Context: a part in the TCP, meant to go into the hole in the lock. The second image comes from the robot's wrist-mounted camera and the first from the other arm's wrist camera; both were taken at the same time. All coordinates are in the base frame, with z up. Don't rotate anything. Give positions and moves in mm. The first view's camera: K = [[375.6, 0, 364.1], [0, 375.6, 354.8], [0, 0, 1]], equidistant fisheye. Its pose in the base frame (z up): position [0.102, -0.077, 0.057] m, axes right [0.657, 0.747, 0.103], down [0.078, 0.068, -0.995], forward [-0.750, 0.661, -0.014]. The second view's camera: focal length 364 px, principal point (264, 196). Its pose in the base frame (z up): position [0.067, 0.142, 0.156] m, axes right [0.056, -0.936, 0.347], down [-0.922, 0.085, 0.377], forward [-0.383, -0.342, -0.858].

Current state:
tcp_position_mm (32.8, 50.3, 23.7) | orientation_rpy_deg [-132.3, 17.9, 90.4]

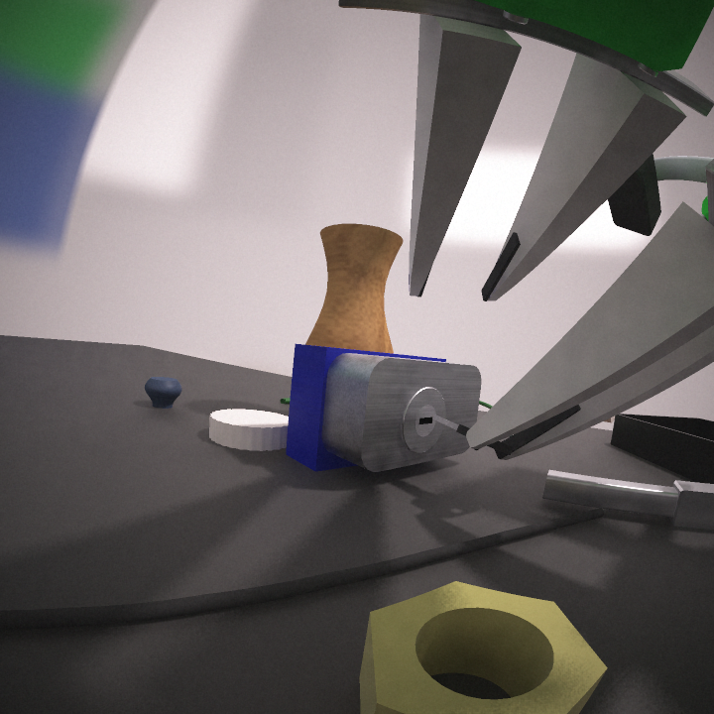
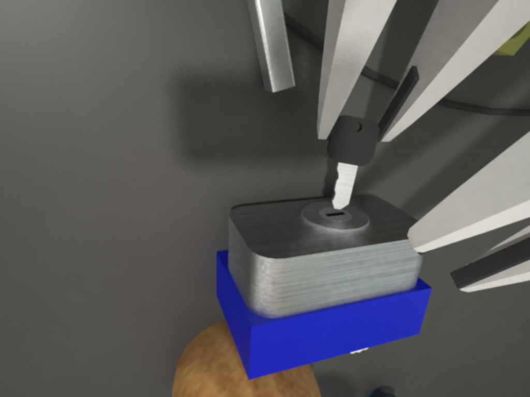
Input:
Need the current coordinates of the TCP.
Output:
(32.8, 50.3, 23.7)
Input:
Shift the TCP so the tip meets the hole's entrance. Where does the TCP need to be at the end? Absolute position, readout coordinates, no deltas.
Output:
(28.7, 49.1, 21.4)
